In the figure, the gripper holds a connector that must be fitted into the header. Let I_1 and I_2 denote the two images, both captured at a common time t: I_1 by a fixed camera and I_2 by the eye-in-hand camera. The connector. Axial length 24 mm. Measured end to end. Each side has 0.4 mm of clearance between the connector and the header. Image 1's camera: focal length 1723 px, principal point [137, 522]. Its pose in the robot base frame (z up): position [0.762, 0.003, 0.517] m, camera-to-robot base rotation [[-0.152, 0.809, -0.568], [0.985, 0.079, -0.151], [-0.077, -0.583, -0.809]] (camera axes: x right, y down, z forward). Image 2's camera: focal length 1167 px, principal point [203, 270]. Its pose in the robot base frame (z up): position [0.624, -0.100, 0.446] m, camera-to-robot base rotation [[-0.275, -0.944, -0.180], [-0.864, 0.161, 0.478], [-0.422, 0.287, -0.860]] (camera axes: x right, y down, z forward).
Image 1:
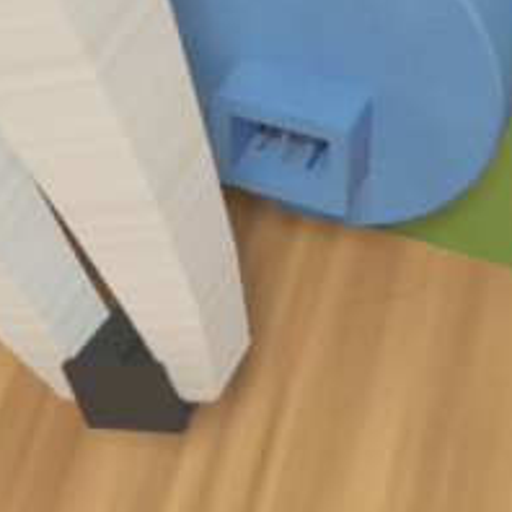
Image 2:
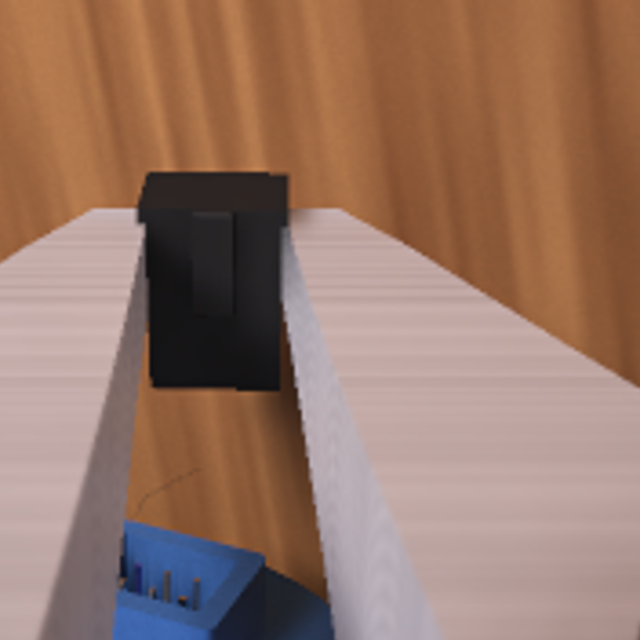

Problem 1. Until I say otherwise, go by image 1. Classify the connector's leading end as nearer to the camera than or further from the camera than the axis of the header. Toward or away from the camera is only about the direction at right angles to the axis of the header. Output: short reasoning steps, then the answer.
Image 1: tip at [197, 303], header at [279, 156]
Image 2: tip at [217, 367], header at [159, 569]
Let g be the gap along the axis, d the offset away from image 1's camera, and s the offset to the right in image 1
s ≈ 1.2 mm
In image 1 it looks 24.7 mm out along the axis: 0.74 g + 0.67 d = 24.7
In image 2 it looks 7.5 mm across the axis (right is positive): 0.78 d - 0.62 s = 7.5
Solving: g = 23.8 mm, d = 10.6 mm
Answer: further
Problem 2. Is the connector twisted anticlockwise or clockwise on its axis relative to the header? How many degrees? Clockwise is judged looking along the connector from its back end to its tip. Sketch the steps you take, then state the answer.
Across its tip, its midline runs from [186, 273] to [209, 332]
Matched to the header, that would run from [198, 275] to [197, 330]
So it's rolled about 21° anticlockwise
Answer: 21° anticlockwise
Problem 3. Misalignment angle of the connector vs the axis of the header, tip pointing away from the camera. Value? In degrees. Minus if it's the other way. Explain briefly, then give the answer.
If it were straight, the connector would be seen about 53° from end-on
It's seen about 48° from end-on
Its back end leans 53 - 48 = 5° nearer to the camera, so its tip points further from the camera
Answer: 5
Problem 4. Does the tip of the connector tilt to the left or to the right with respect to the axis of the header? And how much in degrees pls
5° right
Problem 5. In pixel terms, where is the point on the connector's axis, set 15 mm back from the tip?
[150, 363]
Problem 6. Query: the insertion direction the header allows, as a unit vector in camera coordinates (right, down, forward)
[0.44, -0.75, 0.50]
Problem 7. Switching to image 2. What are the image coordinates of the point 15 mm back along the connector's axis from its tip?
[216, 258]
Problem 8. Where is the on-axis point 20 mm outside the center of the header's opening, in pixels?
[157, 423]
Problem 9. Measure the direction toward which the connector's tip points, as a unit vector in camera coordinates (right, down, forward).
[0.01, 0.90, 0.44]
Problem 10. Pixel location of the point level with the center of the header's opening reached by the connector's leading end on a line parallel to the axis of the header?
[216, 536]
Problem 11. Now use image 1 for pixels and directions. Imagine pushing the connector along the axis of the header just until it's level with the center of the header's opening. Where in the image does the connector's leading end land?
[261, 200]
